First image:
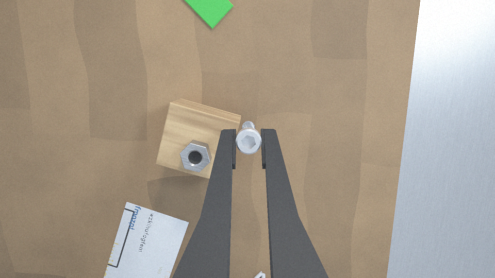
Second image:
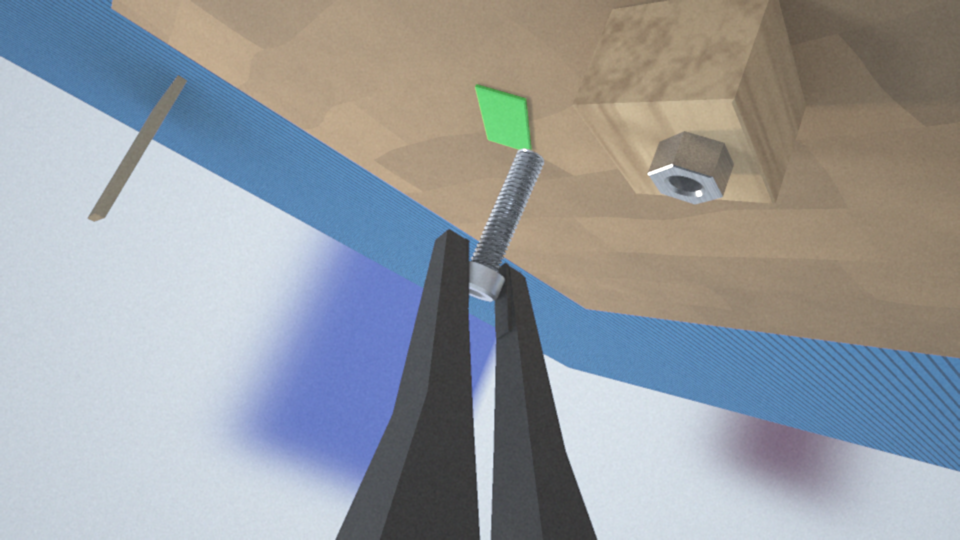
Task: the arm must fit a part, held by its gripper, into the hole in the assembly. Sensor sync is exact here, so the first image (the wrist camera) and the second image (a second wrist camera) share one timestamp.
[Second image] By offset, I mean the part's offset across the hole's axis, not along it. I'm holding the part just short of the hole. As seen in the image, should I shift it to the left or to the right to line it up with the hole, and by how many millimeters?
To the right, 40.9 mm
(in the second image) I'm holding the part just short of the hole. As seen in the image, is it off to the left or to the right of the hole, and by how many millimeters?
To the left, 40.9 mm
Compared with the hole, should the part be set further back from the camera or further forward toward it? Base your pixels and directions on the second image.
Further back
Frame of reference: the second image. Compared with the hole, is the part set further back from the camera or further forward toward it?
Further forward
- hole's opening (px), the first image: (194, 158)
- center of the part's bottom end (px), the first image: (248, 127)
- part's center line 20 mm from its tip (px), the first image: (248, 133)
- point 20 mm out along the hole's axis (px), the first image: (189, 167)
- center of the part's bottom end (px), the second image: (531, 156)
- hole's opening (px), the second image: (684, 186)
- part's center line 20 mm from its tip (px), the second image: (503, 221)
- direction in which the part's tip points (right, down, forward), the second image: [0.38, -0.90, 0.22]
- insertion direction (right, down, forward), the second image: [0.38, -0.90, 0.22]
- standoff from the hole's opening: 9.2 mm
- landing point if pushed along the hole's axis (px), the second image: (543, 127)
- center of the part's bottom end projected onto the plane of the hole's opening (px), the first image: (248, 124)
